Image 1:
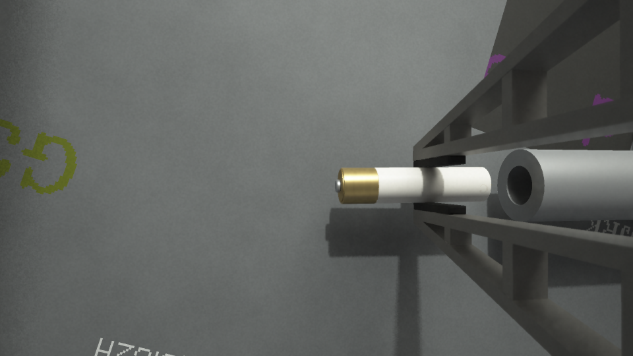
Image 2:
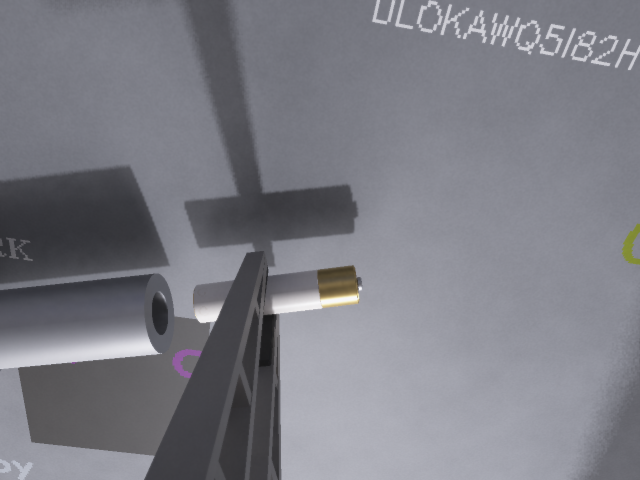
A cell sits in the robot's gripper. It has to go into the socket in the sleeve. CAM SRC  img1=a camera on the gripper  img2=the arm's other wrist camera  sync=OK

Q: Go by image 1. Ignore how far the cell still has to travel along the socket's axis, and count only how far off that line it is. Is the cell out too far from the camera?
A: Yes
